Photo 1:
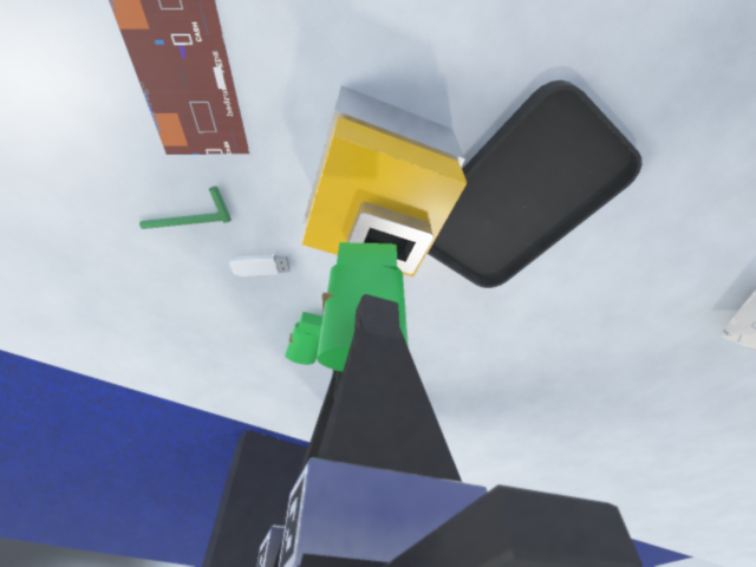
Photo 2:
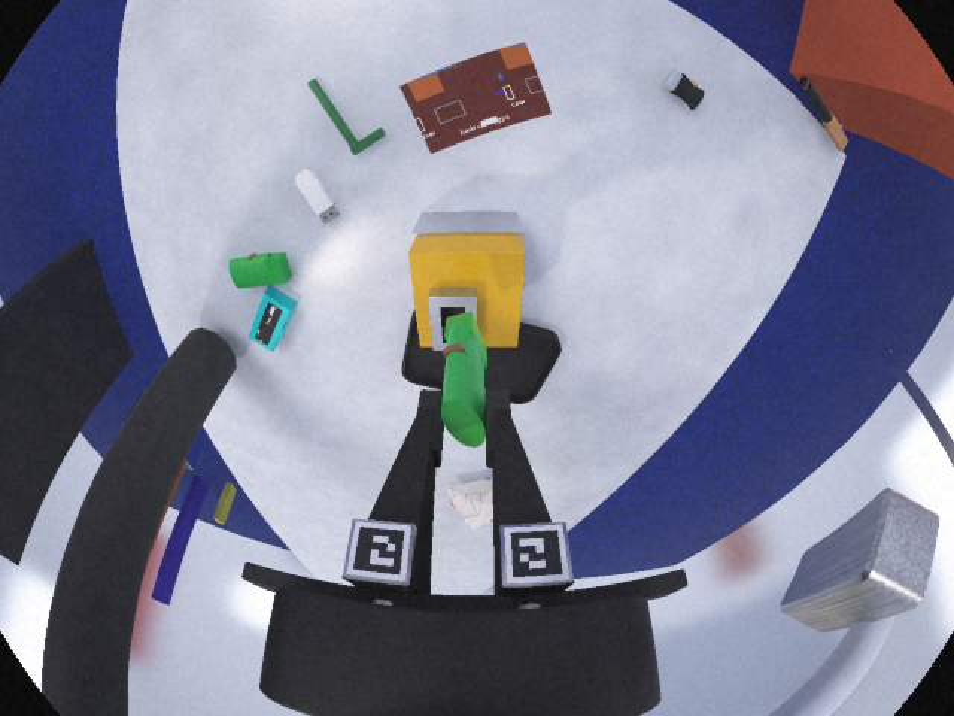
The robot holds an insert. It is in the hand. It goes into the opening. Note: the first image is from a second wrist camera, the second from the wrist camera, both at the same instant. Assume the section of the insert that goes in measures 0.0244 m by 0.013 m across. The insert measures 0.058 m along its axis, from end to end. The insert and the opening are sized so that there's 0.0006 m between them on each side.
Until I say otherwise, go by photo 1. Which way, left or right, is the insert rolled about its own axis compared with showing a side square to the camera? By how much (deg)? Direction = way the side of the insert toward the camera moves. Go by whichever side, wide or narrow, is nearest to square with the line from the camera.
0 deg
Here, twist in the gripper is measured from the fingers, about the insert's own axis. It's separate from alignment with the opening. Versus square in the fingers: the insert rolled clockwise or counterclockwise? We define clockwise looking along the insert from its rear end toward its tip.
counterclockwise
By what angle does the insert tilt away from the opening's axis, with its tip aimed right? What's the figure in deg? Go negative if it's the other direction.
0
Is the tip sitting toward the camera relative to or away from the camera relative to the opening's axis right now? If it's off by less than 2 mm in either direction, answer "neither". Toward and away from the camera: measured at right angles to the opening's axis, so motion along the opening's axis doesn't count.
toward
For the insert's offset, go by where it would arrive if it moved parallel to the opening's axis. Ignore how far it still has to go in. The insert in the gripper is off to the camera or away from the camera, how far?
To the camera, 13.4 mm.
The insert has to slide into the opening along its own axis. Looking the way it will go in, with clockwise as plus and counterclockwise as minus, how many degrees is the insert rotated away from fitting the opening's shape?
-17°
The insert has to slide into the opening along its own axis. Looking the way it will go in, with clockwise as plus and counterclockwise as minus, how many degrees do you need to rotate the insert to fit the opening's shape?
+17°
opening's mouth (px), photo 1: x=388, y=245
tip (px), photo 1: x=367, y=254
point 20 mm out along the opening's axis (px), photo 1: x=389, y=269
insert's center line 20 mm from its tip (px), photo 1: x=366, y=284
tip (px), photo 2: x=467, y=332
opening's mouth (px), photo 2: x=453, y=325
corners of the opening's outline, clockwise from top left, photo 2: x=440, y=307, x=465, y=307, x=466, y=342, x=442, y=342
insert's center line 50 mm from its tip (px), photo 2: x=464, y=409
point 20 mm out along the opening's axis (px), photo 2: x=451, y=347
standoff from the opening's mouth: 25.7 mm
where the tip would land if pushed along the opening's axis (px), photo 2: x=468, y=305
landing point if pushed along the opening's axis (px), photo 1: x=368, y=223
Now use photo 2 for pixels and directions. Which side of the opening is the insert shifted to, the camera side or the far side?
The camera side, 14.9 mm.
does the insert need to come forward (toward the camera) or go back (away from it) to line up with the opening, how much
back, 14.9 mm
